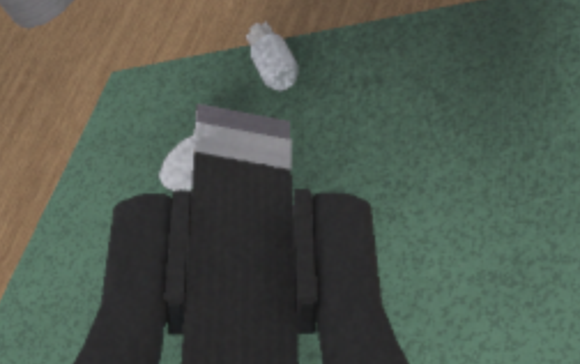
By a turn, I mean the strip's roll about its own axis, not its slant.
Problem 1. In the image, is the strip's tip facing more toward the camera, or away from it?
Away

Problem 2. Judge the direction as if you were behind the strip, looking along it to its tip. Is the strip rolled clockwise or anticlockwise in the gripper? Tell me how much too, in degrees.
13.9° clockwise

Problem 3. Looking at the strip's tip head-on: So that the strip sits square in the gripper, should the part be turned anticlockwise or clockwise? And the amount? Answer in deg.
13.9° clockwise
